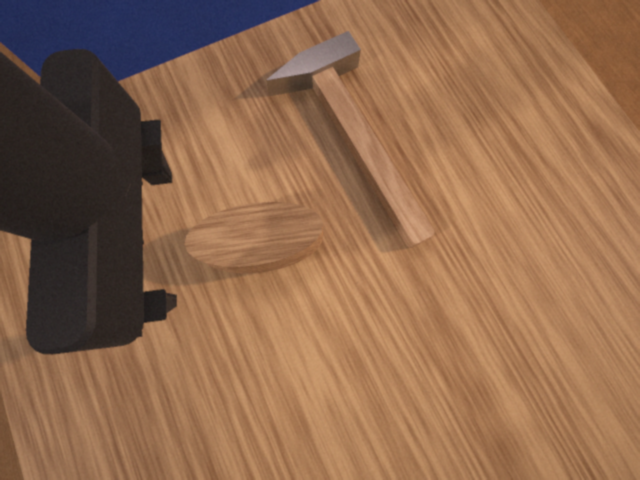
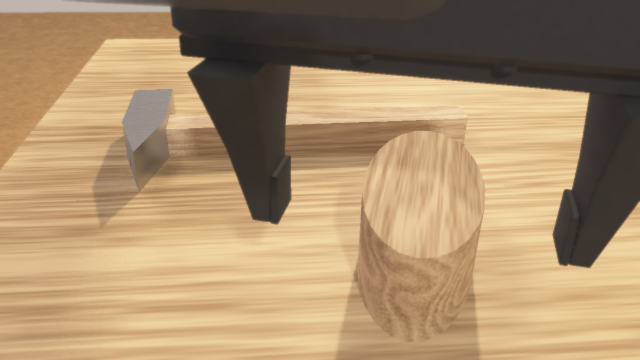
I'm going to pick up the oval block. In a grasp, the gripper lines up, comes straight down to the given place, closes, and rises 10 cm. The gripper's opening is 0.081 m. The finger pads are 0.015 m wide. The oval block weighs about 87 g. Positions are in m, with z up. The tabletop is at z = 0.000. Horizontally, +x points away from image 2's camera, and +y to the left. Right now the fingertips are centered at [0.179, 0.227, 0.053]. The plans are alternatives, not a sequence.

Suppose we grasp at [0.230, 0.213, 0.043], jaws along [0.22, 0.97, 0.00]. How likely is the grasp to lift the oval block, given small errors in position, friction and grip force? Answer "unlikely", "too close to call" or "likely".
unlikely

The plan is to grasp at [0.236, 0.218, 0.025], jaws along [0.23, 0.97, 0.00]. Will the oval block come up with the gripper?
Yes.

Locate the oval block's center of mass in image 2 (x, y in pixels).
[419, 220]
